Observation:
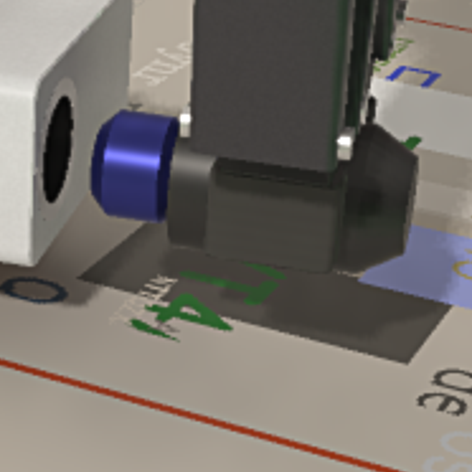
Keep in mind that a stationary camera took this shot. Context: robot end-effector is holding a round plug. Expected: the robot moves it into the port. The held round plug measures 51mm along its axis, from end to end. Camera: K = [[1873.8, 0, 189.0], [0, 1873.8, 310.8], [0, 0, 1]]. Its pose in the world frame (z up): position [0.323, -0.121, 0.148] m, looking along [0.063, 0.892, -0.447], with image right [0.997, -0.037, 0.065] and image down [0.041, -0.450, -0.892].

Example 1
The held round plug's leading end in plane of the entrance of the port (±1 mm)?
No

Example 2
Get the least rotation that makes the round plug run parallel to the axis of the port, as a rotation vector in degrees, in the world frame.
[0, 0, 0]
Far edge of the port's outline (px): (71, 151)

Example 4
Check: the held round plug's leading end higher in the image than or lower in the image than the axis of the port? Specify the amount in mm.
Lower, 1 mm

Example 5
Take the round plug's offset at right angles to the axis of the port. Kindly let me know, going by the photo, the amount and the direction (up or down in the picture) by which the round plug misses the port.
Down, 1 mm
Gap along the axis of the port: 7 mm
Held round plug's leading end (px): (100, 160)
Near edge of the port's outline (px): (44, 147)
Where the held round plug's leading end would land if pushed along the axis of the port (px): (57, 154)

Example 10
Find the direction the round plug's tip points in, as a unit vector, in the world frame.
[-0.97, 0.25, 0.00]
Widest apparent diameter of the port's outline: 110 px
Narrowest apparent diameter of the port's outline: 27 px
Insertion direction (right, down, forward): [-0.97, -0.15, 0.17]
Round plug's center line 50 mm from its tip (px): (407, 205)
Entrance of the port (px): (57, 149)

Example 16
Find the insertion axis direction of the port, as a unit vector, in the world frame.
[-0.97, 0.25, 0.00]
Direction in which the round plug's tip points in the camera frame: [-0.97, -0.15, 0.17]
